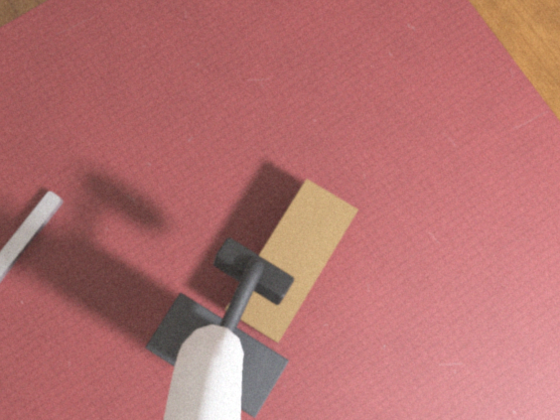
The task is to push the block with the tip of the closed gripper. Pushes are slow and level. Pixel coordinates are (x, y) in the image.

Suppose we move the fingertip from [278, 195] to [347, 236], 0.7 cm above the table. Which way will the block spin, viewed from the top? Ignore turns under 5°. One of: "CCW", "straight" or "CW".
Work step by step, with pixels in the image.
In the image, it goes mostly right.
The center of mass is at [291, 261].
The push's line passes above the center of mass.
Pushing right, above the center of mass, turns it clockwise.
Answer: CW
